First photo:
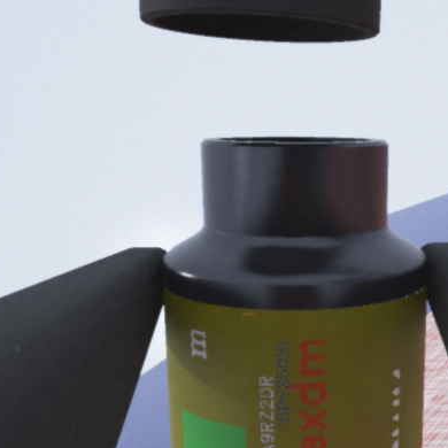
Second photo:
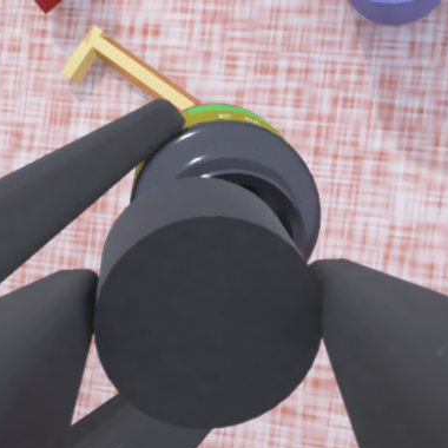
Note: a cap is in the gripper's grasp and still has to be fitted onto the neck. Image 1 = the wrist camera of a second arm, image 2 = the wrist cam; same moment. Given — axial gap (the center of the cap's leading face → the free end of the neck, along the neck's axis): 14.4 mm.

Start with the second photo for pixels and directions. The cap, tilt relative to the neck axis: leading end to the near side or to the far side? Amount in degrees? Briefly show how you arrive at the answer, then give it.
Leading end at (197, 271)
20 mm back along its center line: (208, 317)
If it were straight, that would be at (202, 315)
The difference has a component of 3.3 px to the far side
At about 6.69 px/mm, that's 3.3 / 6.69 = 0.5 mm
Its rear end leans asin(0.5 / 20) = 1° that way, so its leading end points to the near side
Answer: 1 deg to the near side
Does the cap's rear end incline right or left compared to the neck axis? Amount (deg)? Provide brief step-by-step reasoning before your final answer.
Leading end at (197, 271)
20 mm back along its center line: (208, 317)
If it were straight, that would be at (202, 315)
The difference has a component of 4.7 px right
At about 7.2 px/mm, that's 4.7 / 7.2 = 0.7 mm
Its rear end leans asin(0.7 / 20) = 2° that way, so its leading end points left
Answer: 2 deg right
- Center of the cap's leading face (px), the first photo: (261, 29)
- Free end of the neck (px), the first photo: (295, 139)
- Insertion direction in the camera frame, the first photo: [-0.01, 0.97, 0.23]
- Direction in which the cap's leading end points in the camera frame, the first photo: [-0.04, 0.98, 0.21]
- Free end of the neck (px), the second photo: (232, 243)
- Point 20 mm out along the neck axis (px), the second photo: (243, 279)
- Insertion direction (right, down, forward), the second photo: [-0.08, -0.34, 0.94]
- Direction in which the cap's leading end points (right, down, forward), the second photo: [-0.12, -0.36, 0.93]
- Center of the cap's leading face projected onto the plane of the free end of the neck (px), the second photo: (193, 246)
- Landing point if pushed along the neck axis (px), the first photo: (263, 140)
